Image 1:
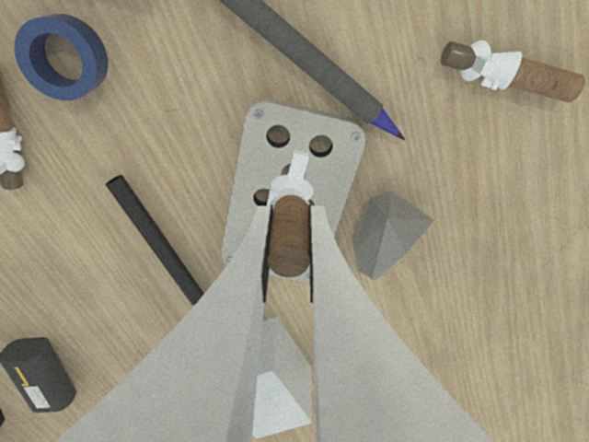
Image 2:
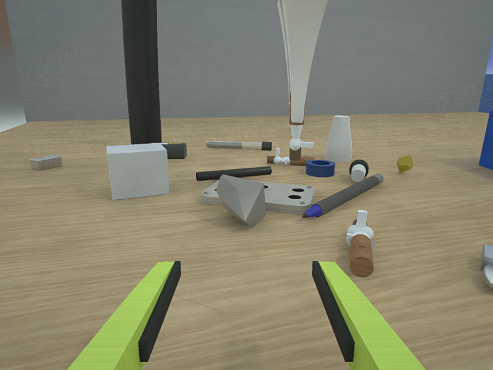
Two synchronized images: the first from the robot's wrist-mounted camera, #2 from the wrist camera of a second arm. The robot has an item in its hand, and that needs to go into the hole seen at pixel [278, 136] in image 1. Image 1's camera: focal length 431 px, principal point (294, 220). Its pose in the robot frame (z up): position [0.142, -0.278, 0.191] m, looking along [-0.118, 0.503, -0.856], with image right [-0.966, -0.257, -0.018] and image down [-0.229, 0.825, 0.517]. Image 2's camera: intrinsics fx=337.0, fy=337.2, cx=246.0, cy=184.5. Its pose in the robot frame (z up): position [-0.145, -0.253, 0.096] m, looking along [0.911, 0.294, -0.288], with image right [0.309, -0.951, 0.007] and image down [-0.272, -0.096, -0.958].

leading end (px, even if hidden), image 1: (293, 174)
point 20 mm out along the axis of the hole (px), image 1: (275, 153)
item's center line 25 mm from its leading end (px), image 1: (291, 204)
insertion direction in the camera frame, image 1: [0.02, -0.52, 0.86]
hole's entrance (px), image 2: (298, 190)
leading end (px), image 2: (294, 159)
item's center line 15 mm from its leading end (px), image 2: (295, 141)
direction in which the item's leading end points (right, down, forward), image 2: [-0.01, 0.96, 0.29]
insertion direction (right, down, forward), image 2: [-0.01, 0.96, 0.29]
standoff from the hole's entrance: 28.7 mm
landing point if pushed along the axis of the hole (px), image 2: (293, 192)
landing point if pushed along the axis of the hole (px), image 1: (294, 147)
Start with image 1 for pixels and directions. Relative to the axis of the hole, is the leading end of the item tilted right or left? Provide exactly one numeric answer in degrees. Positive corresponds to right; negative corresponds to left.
0.0
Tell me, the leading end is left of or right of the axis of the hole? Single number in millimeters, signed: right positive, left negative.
+7.6
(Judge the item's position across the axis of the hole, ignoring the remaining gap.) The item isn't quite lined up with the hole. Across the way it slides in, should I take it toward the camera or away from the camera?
toward
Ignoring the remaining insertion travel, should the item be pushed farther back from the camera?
No.
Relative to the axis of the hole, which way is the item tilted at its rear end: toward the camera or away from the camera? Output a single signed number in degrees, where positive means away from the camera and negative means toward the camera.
0.0
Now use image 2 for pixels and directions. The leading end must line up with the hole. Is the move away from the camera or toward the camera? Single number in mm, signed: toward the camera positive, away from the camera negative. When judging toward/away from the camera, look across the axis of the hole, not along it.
-7.6
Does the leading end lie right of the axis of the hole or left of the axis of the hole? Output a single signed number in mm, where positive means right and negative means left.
-4.1
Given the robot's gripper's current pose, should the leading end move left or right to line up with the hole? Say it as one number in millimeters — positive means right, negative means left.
+4.1
